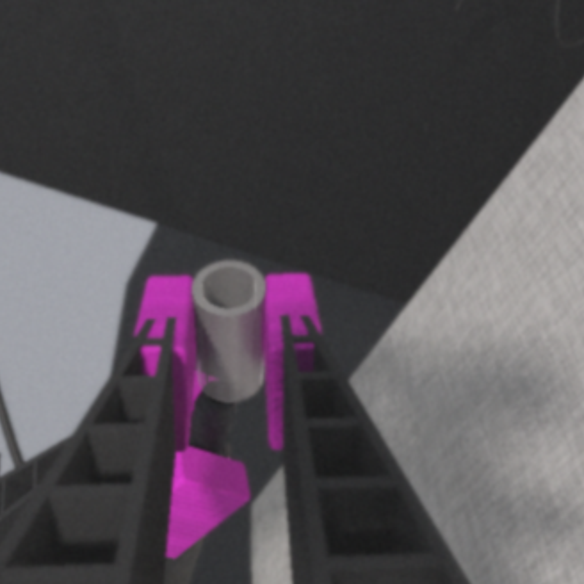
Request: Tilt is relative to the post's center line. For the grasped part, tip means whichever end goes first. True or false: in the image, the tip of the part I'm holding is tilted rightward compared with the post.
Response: True
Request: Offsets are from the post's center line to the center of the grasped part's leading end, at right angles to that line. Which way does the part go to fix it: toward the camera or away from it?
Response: Away from the camera, 6.3 mm.
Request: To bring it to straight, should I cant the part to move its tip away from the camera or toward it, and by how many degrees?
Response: Tip toward the camera, 4°
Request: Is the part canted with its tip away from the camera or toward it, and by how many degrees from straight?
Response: Tip away from the camera, 4°
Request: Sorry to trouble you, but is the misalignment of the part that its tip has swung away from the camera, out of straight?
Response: Yes
